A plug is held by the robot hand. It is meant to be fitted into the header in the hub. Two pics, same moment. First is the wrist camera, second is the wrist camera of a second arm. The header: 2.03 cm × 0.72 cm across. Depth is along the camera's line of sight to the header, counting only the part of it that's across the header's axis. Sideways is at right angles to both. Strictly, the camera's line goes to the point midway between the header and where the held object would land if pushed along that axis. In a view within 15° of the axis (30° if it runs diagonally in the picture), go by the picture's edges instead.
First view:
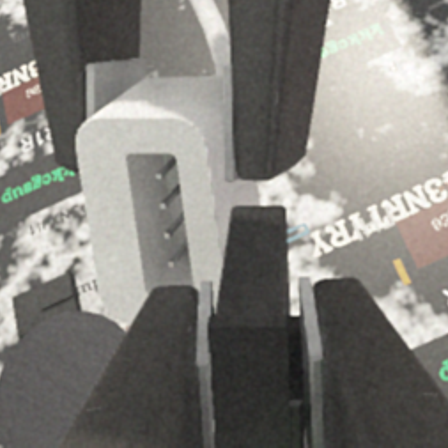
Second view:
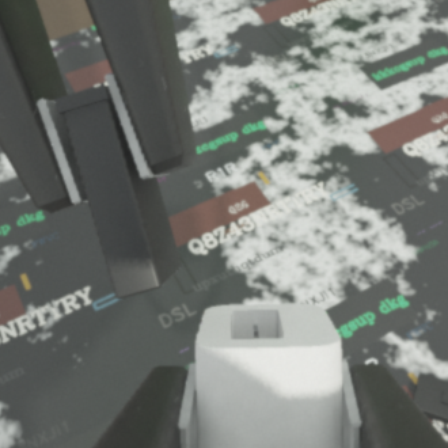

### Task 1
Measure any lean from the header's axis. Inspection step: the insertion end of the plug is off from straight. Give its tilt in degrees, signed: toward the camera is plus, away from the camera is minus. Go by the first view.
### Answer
-10°
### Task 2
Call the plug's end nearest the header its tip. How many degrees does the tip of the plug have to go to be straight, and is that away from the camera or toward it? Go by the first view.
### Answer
10°, toward the camera
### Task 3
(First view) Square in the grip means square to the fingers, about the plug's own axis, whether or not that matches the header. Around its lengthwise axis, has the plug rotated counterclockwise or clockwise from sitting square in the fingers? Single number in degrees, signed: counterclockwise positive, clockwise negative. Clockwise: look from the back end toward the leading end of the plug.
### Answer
0
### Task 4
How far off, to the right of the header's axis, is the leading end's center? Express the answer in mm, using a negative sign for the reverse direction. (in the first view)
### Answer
14.3
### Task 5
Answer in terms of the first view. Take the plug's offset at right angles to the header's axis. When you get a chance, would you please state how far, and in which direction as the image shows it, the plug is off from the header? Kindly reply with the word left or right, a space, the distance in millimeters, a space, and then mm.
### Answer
right 14.3 mm
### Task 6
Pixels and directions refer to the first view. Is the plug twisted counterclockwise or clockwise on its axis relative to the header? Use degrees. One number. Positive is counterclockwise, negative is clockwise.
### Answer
-4
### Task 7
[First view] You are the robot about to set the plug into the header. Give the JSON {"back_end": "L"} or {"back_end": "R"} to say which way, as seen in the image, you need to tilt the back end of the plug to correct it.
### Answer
{"back_end": "L"}
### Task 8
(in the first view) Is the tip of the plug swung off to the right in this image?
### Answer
No.
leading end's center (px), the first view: [262, 280]
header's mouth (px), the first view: [160, 226]
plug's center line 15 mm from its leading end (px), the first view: [257, 349]
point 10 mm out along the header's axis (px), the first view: [128, 262]
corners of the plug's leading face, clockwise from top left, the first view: [230, 204], [286, 203], [293, 353], [238, 354]
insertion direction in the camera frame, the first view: [0.32, -0.23, 0.92]
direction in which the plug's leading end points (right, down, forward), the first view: [0.07, -0.21, 0.98]
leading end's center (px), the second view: [152, 282]
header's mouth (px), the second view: [256, 322]
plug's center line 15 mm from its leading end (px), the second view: [124, 185]
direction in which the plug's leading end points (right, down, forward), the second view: [0.28, 0.96, -0.03]
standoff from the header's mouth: 5.6 mm
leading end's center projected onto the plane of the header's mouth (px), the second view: [152, 319]
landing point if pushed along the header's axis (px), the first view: [275, 258]
